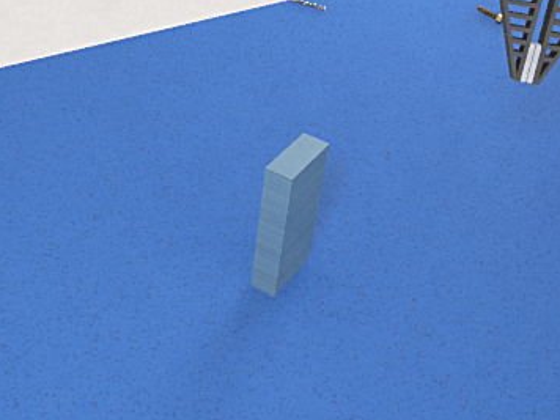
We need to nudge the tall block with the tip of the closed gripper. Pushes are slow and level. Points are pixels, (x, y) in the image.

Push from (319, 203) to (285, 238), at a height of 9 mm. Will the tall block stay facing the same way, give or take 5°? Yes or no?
No
